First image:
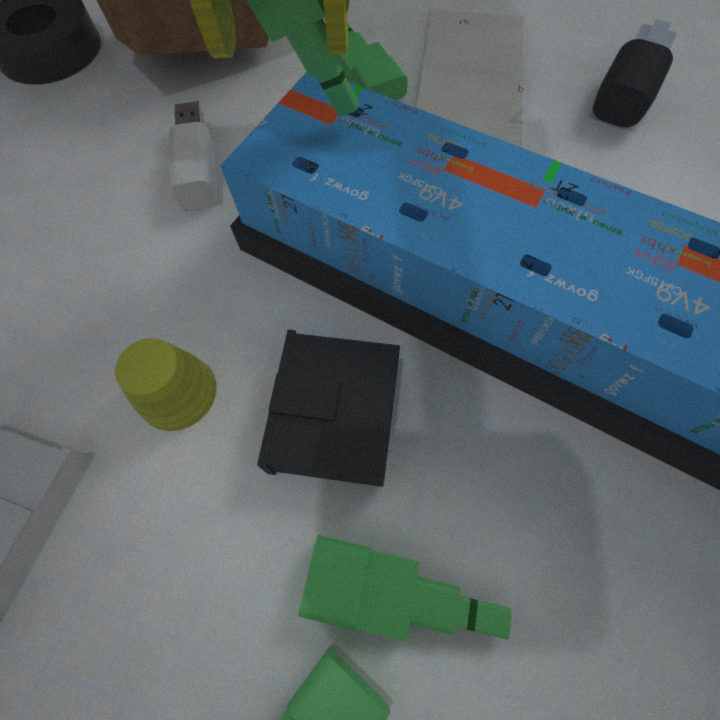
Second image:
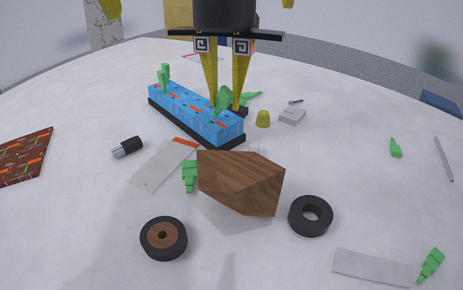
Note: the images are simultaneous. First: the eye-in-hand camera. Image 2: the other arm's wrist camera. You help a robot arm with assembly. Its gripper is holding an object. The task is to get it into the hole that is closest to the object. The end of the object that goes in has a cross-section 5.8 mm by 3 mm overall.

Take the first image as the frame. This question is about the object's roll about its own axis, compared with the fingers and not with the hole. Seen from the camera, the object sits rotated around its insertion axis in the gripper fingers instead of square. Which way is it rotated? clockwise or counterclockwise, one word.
clockwise

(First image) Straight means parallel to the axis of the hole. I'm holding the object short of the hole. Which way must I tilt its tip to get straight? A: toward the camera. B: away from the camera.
B

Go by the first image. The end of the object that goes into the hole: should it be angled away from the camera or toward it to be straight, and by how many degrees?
Away from the camera, 13°

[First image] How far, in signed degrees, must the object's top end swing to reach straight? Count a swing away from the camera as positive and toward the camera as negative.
-13°

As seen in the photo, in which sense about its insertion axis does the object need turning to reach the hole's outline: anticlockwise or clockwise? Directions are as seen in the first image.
clockwise

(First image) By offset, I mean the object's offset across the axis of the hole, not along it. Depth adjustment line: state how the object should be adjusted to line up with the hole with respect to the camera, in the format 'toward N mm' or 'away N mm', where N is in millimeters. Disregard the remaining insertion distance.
away 5.7 mm

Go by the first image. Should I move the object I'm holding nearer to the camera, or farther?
I should move it farther.

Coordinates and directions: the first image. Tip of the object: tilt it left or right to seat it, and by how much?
Left by 26°
